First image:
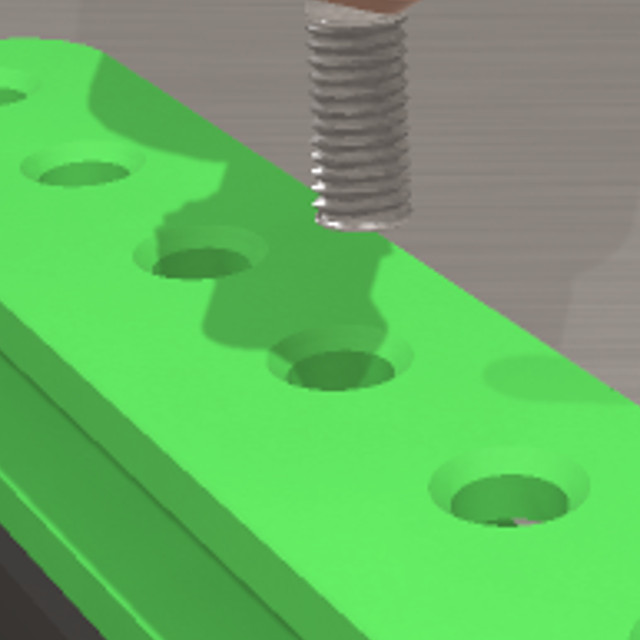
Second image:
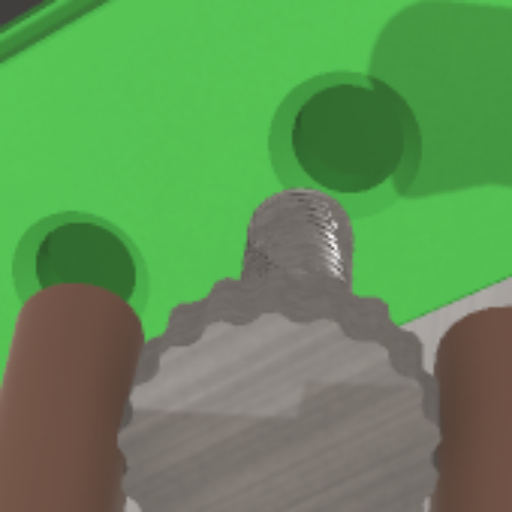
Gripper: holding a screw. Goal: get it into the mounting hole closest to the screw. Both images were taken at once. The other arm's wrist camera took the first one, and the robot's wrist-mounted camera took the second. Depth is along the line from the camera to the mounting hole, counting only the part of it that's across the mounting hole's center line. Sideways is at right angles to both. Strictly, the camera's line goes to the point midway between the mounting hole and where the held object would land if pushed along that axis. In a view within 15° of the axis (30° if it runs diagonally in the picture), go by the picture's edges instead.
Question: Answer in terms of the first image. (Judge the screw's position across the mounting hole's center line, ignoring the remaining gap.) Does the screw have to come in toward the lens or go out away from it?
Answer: out
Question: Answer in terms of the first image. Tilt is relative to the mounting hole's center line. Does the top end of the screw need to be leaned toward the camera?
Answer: Yes
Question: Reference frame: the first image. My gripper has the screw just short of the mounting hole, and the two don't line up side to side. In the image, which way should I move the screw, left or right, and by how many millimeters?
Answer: Left, 3 mm
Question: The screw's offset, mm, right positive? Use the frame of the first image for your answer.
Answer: 3 mm
